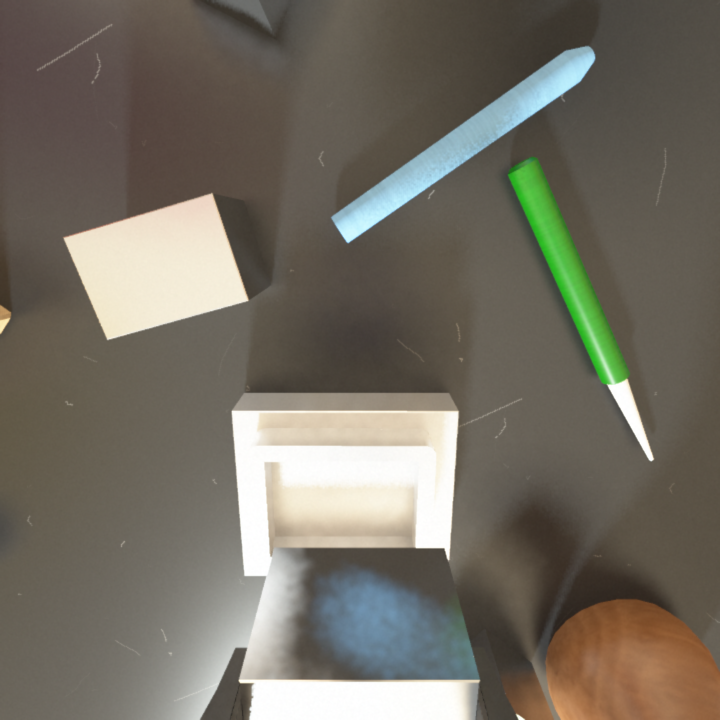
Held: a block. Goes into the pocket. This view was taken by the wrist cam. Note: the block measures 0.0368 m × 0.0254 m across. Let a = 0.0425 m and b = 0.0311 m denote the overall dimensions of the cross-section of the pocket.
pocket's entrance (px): (341, 511)
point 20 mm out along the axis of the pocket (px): (338, 559)
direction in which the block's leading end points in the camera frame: [0.00, -0.27, 0.96]
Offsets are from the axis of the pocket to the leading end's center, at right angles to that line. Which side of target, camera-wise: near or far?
Far.
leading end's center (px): (359, 595)
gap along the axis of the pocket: 28.9 mm
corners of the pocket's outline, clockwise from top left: (263, 461), (419, 461), (415, 557), (269, 557)
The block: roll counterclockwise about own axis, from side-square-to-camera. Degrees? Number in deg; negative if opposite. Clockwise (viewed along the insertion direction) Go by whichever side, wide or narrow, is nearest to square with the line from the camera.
0
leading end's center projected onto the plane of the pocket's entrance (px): (359, 517)
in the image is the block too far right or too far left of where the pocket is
too far right
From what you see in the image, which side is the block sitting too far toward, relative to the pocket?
The right
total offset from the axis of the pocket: 5.3 mm
